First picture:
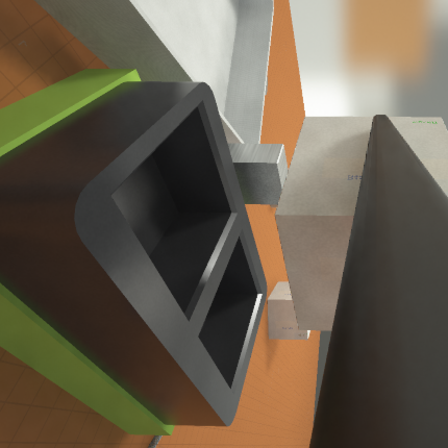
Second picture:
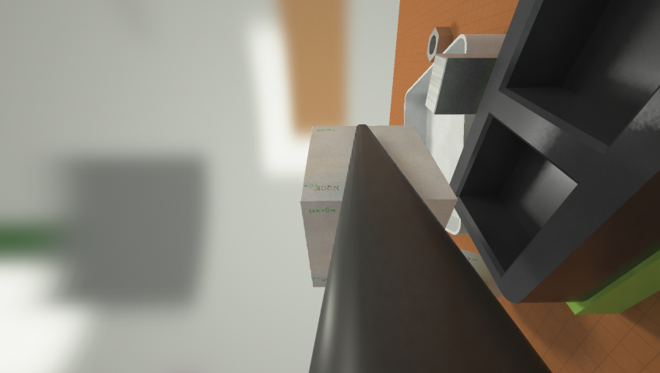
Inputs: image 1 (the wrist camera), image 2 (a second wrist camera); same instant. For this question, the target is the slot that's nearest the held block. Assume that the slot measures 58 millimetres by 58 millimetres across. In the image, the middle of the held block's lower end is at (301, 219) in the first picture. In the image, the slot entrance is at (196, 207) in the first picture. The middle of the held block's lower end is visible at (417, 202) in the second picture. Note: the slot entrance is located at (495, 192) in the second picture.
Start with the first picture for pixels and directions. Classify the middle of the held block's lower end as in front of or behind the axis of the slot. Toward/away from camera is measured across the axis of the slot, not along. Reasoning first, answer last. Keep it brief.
The first picture: leading end at (301, 219), slot at (196, 207)
The second picture: leading end at (417, 202), slot at (495, 192)
Let g be the gap along the axis, d the offset away from the first picture's camera, and s the offset downward in the first picture
s ≈ 4.3 mm
In the first picture it looks 35.7 mm out along the axis: 0.89 g + 0.45 d - 0.01 s = 35.7
In the second picture it looks 4.7 mm across the axis (down is positive): -0.99 d - 0.11 s = 4.7
Solving: g = 42.8 mm, d = -5.2 mm
=> In front
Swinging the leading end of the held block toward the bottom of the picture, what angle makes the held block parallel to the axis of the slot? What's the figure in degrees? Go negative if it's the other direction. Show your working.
Leading end at (301, 219)
10 mm back along its center line: (328, 220)
If it were straight, that would be at (328, 220)
The difference has a component of 0.0 px toward the top of the picture
At about 2.67 px/mm, that's 0.0 / 2.67 = 0.0 mm
Its back end leans asin(0.0 / 10) = 0° that way
=> 0
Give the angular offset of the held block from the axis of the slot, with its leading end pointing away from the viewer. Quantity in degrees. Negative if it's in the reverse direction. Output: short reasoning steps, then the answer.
If it were straight, the held block would be seen about 80° from end-on
It's seen about 80° from end-on
Its back end leans 80 - 80 = 0°
=> 0
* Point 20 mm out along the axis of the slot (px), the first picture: (246, 207)
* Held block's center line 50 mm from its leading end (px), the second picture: (318, 204)
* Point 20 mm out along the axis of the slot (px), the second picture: (457, 192)
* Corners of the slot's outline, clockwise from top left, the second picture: (489, 116), (572, 184), (501, 272), (456, 196)
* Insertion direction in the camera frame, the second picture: [1.00, -0.01, 0.02]
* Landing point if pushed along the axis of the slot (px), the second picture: (501, 201)
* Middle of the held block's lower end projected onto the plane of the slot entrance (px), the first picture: (188, 218)
